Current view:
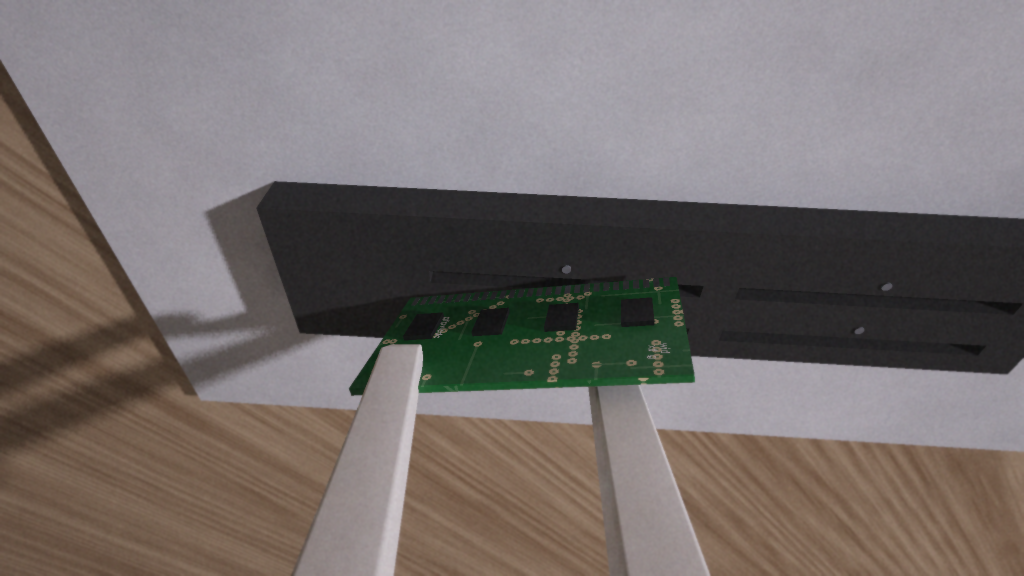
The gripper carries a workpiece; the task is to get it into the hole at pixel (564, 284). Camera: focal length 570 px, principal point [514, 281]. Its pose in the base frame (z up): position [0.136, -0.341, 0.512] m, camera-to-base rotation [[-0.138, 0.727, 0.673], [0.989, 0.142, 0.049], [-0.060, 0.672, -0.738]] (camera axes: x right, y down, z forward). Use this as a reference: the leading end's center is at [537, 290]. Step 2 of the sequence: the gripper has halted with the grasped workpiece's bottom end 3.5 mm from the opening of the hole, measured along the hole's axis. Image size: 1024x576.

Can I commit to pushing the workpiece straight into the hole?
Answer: Not yet. Tilt the workpiece's back end 6 degrees to the right and 15 degrees away from the viewer, pivoting on its leading end. Turn it 13 degrees clockwise, as seen from its back end. Shift the workpiece 6.0 mm to the right and 1.2 mm away from the viewer. Then slide it straight in.
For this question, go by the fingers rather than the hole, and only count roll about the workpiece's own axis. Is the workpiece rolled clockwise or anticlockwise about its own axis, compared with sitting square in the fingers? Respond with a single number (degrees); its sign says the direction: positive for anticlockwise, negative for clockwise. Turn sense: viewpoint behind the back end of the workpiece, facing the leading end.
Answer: 11
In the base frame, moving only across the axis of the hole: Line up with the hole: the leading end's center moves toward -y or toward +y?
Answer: +y
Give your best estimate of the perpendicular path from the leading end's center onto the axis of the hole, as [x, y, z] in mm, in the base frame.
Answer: [0.2, 6.1, 0.0]
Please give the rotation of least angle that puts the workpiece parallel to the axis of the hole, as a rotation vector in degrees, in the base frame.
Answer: [-8, 14, 0]
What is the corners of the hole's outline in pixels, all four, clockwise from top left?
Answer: [429, 270], [703, 285], [699, 297], [430, 282]
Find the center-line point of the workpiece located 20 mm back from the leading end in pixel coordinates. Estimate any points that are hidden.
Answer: [522, 341]
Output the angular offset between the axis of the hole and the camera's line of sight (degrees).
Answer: 43
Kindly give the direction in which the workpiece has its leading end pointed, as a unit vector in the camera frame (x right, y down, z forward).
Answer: [0.17, -0.45, 0.88]
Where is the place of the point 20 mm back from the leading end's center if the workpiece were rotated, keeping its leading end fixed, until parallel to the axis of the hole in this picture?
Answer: [533, 362]
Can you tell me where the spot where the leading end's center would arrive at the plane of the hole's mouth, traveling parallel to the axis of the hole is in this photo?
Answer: [537, 279]
